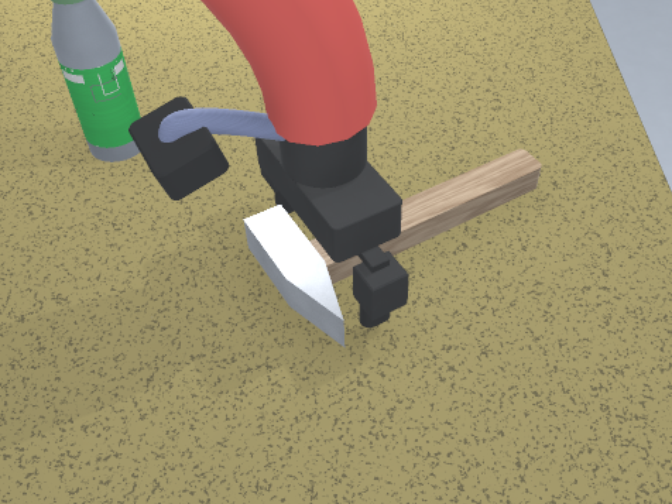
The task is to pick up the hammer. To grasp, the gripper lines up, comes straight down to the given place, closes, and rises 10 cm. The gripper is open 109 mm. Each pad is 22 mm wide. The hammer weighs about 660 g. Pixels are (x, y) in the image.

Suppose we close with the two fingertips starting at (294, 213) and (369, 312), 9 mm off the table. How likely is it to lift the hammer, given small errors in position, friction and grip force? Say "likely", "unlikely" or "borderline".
likely
